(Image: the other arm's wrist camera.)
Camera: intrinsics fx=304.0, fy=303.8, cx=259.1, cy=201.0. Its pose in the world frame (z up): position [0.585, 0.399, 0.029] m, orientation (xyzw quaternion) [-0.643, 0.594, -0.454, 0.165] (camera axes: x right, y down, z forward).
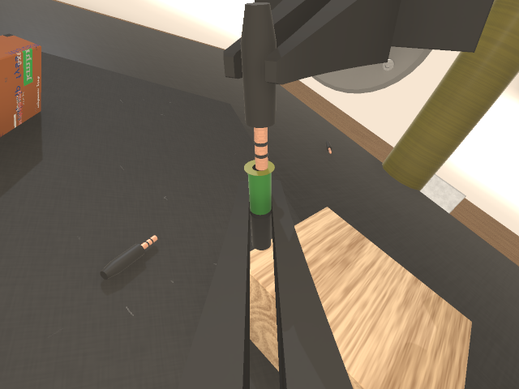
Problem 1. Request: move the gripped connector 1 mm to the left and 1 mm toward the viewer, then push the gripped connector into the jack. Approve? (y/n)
No. That move goes the wrong way. Shift the gripped connector 1 mm to the left and 1 mm away from the viewer. Then guide it straight in.

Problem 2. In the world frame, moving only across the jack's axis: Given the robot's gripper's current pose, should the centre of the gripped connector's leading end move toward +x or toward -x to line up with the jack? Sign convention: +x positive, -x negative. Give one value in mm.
1

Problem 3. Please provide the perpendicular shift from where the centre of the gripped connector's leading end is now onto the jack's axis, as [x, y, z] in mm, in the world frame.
[1.0, 0.5, -0.2]

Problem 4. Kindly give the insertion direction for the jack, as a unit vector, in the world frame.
[0.00, -0.42, -0.91]

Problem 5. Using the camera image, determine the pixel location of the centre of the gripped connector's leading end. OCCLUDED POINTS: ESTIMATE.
[261, 168]

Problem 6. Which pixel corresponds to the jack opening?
[259, 167]

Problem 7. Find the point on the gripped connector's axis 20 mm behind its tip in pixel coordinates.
[259, 97]

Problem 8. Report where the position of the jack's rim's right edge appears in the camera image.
[266, 167]

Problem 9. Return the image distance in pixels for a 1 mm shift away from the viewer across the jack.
1.9

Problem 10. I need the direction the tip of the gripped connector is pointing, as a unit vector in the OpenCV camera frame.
[0.03, 0.78, 0.62]

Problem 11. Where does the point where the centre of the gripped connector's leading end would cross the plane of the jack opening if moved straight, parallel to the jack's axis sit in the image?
[261, 169]

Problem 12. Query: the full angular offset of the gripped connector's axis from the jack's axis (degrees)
0.0°
